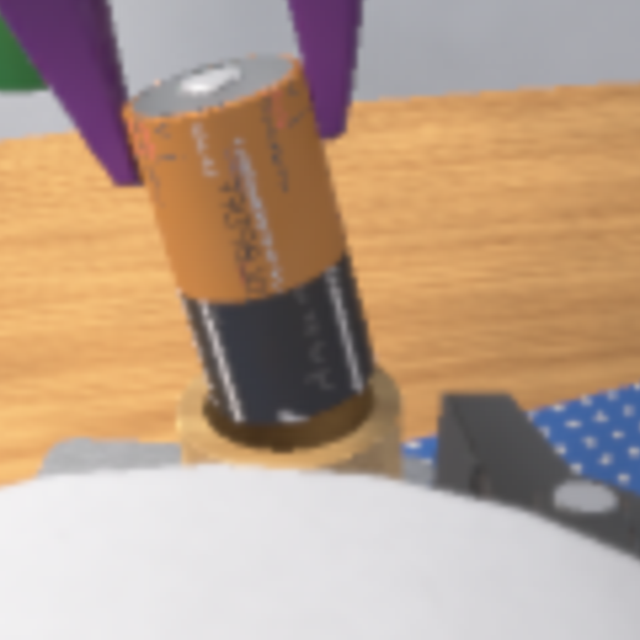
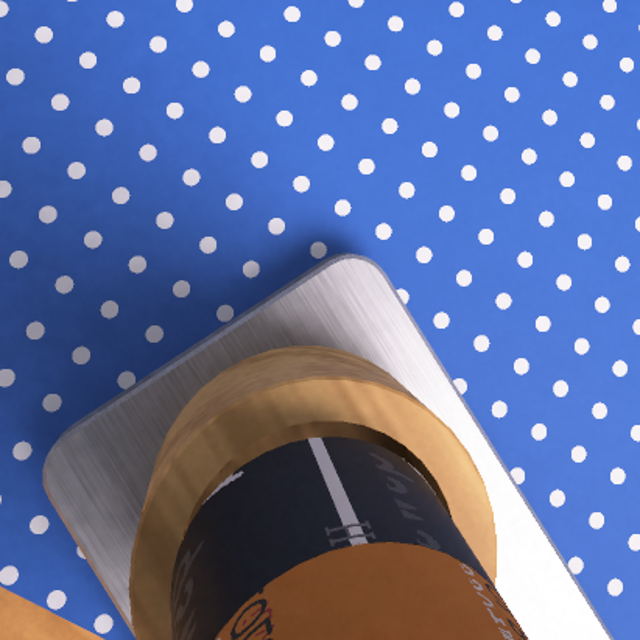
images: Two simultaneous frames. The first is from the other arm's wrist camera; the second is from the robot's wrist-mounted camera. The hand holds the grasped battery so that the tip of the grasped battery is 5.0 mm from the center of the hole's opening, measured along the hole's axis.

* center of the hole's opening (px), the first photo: [289, 401]
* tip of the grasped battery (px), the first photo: [293, 379]
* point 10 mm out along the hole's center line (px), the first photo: [286, 358]
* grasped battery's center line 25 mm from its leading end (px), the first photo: [262, 265]
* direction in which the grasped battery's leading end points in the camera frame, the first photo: [0.26, 0.85, 0.45]
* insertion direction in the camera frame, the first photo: [0.09, 0.85, 0.52]
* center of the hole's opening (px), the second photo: [320, 566]
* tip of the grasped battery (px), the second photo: [316, 574]
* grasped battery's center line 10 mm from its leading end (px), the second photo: [331, 622]
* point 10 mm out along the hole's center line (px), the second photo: [329, 595]
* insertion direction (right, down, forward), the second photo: [-0.21, 0.14, 0.97]
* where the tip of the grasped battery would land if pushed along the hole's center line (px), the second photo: [312, 560]
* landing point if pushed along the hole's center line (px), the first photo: [295, 400]

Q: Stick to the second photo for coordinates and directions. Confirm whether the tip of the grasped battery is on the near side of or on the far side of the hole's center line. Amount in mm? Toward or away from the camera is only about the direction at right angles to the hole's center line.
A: 0.9 mm to the near side

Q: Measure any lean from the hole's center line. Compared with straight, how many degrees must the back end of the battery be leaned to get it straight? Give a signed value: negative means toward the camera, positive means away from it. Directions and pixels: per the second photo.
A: -10.9°

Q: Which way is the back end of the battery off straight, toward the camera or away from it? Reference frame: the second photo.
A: Away from the camera, by 10.9°.

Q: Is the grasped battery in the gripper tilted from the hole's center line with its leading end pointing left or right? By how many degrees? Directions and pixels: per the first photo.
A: 10.3° right

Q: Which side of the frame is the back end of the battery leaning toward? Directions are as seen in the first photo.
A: Left
